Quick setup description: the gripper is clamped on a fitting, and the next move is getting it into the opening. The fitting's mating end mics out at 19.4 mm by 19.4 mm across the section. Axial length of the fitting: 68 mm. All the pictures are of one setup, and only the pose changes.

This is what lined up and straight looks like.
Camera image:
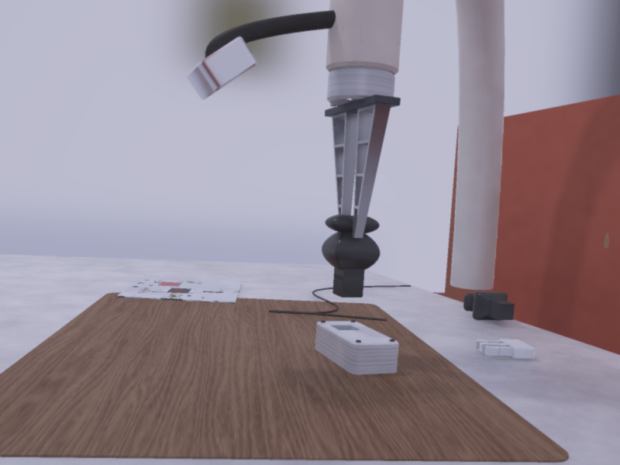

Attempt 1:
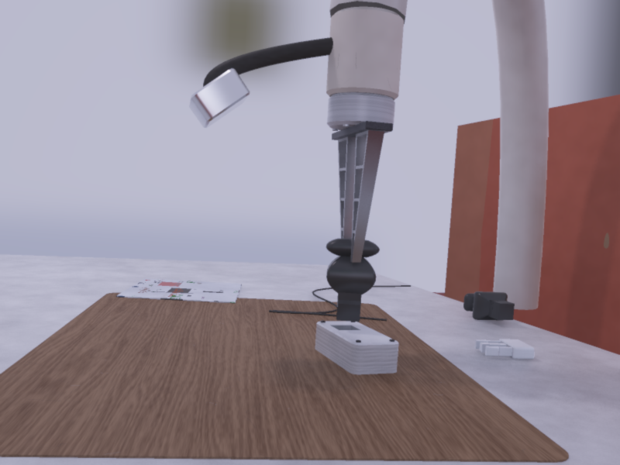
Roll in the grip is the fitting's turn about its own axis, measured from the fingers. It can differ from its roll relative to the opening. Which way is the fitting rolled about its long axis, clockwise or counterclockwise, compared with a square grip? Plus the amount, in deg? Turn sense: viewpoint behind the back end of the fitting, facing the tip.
15° clockwise

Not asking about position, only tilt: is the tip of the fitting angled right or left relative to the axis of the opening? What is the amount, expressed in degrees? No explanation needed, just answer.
0°

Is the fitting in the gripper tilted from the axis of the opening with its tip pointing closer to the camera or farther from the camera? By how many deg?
0°

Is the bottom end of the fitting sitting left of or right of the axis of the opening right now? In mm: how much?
2 mm right

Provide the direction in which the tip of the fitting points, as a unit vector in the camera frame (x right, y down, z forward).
[-0.06, 1.00, 0.06]

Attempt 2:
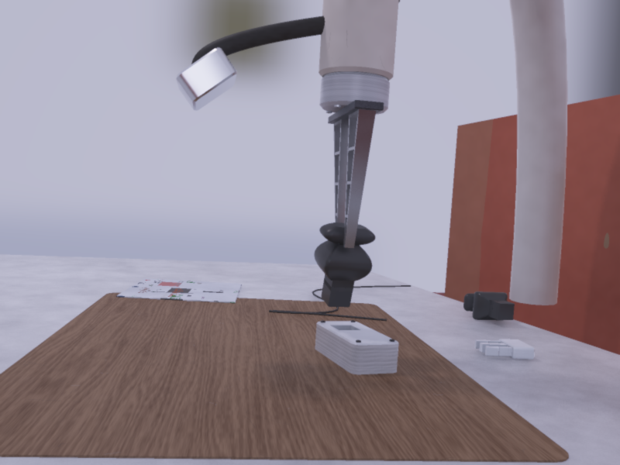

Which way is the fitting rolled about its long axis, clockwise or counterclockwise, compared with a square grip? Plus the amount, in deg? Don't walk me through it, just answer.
9° counterclockwise

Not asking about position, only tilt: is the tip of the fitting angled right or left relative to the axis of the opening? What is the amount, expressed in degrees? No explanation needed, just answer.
6° left

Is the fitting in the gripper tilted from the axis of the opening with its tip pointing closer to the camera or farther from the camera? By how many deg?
13° farther

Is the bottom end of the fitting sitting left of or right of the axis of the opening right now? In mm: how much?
10 mm left

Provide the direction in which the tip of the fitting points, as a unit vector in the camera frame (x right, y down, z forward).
[-0.16, 0.95, 0.28]

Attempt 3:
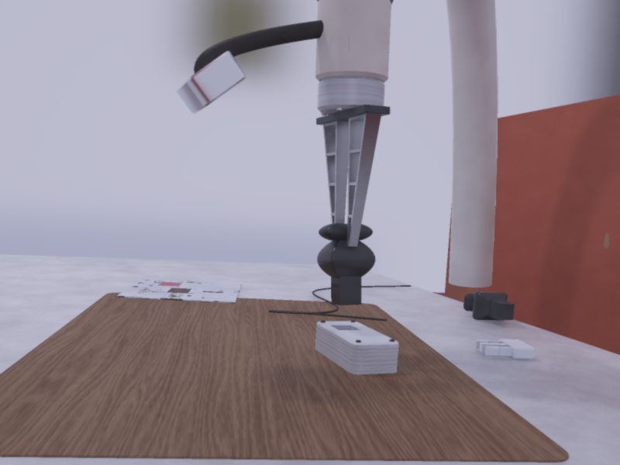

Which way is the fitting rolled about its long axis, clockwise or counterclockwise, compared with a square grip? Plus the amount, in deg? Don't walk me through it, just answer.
0°

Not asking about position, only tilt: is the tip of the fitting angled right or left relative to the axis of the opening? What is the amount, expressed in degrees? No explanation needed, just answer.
4° right

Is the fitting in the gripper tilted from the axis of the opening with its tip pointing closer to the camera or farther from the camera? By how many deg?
5° closer

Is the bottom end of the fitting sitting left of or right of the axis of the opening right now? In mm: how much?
1 mm left

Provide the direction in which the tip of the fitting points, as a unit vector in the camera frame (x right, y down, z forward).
[0.01, 1.00, -0.02]
